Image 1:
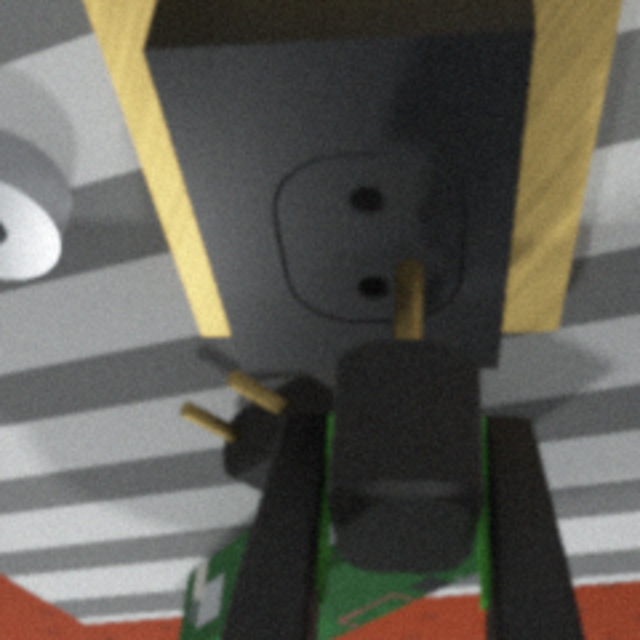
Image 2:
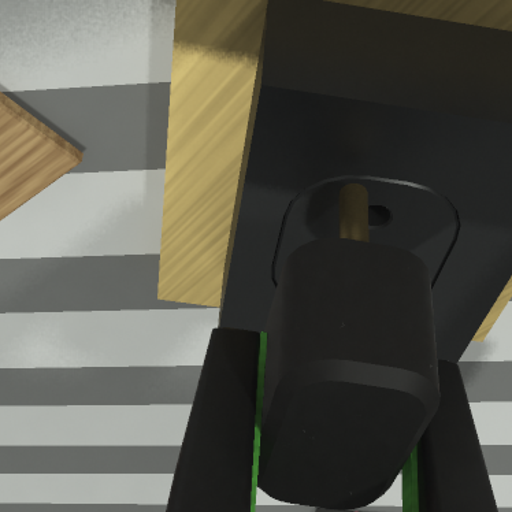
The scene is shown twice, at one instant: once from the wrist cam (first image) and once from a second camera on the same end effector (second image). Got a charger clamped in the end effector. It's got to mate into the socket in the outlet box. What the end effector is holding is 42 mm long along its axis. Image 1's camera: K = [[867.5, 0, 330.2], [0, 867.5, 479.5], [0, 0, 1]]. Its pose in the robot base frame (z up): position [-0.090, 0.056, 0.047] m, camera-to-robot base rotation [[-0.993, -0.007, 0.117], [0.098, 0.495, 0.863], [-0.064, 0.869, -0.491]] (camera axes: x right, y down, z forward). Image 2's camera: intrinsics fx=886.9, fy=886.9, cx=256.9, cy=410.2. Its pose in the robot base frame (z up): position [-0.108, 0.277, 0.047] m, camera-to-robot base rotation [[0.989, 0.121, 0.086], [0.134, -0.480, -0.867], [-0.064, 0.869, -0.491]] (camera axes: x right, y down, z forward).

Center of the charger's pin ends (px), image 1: [408, 302]
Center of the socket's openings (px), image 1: [370, 247]
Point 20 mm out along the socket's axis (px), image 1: [365, 346]
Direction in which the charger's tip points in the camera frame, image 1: [0.05, -0.91, 0.40]
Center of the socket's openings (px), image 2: [361, 253]
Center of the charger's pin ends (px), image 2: [337, 236]
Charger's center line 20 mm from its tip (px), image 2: [337, 329]
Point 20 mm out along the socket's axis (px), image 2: [360, 349]
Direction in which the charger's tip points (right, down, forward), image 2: [0.05, -0.82, 0.58]
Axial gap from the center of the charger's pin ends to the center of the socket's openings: 4 mm
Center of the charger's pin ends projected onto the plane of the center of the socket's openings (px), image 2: [338, 216]
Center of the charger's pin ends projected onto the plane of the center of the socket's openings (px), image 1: [409, 283]

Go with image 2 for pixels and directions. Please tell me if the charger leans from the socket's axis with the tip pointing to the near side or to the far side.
Far side

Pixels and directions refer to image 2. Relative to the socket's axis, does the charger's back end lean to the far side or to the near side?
Near side

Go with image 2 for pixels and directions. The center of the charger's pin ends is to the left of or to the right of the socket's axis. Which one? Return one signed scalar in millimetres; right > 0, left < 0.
-4

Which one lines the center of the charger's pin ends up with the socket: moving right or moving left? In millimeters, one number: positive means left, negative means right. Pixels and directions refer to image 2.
-4

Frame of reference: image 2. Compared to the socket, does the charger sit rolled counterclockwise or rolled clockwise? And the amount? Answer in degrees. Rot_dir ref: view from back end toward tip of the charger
Clockwise, 2 degrees

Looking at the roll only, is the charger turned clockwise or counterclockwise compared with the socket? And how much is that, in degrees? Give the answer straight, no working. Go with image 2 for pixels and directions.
Clockwise, 2 degrees

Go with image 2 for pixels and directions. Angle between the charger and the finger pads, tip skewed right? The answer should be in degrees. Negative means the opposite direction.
0

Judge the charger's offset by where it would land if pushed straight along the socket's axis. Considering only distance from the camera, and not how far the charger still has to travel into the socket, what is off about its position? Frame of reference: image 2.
It is too close to the camera

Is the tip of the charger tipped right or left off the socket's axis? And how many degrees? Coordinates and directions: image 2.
Left, 1 degree

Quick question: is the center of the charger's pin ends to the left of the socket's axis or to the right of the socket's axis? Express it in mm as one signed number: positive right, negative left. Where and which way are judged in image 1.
6

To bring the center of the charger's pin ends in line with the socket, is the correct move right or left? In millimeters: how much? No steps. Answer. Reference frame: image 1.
Left, 6 mm
